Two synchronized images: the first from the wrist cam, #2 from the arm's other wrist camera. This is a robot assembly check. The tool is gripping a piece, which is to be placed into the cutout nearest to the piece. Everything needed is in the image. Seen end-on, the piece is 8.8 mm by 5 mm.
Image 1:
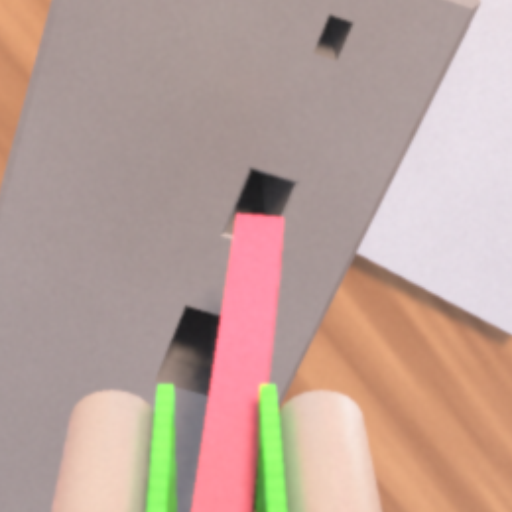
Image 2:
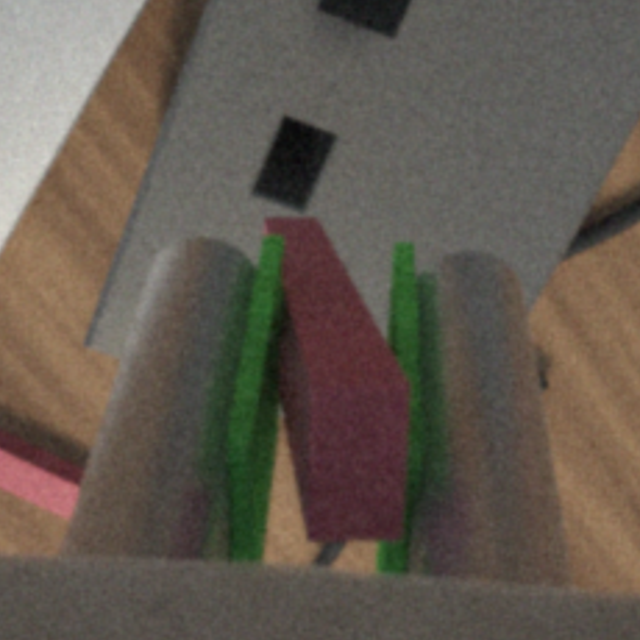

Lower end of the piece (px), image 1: (259, 240)
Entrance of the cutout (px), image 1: (259, 209)
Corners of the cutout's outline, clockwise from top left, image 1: (251, 169), (295, 184), (267, 247), (224, 234)
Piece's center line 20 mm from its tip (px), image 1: (239, 397)
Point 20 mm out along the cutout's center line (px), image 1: (266, 298)
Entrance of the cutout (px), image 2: (294, 164)
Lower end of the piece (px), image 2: (289, 262)
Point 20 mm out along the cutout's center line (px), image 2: (278, 266)
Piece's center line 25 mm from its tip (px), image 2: (312, 329)
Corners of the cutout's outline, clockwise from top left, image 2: (284, 115), (337, 136), (303, 211), (251, 192)
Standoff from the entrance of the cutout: 14 mm
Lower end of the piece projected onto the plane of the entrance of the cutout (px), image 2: (298, 194)
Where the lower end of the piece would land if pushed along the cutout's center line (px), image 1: (255, 184)
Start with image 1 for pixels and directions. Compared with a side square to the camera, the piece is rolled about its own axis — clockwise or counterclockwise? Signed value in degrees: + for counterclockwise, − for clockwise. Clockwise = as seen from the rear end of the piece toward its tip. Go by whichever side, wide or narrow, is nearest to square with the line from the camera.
4
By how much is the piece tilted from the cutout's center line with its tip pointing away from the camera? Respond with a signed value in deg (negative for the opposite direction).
-20
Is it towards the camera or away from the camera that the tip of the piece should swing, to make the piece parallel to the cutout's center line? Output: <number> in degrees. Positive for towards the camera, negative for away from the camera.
-20
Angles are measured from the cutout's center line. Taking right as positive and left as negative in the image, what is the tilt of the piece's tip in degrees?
9°
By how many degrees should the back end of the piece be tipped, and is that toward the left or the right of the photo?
9°, toward the right.
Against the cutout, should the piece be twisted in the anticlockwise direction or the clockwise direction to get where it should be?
clockwise
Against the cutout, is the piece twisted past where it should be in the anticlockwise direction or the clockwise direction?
anticlockwise
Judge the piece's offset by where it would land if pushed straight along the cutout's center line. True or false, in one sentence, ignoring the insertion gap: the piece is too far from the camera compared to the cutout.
False, it is not too far from the camera.
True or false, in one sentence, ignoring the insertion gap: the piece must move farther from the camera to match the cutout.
True, it must move farther from the camera.
